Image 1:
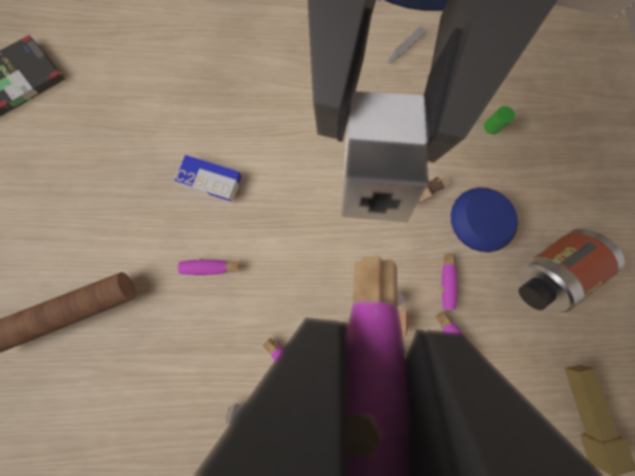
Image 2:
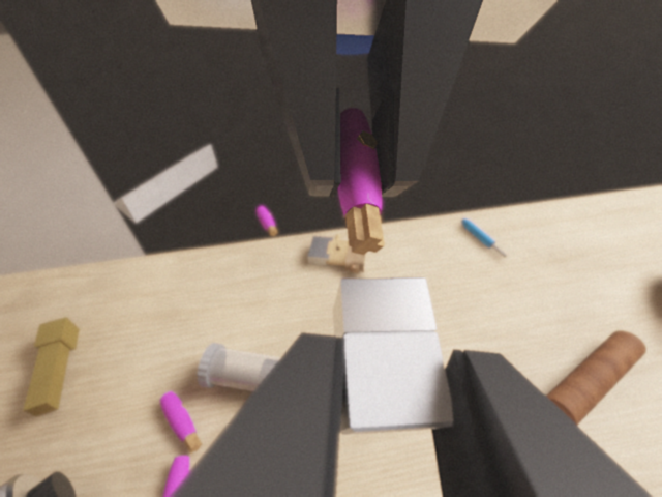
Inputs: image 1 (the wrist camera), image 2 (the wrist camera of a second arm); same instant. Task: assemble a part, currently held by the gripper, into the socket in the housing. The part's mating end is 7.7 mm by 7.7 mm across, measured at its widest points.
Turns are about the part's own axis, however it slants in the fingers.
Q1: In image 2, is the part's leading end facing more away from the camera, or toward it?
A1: Toward

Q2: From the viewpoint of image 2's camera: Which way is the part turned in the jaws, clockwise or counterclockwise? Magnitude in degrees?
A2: Clockwise, 25°

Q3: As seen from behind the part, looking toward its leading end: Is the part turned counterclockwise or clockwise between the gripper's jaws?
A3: Counterclockwise
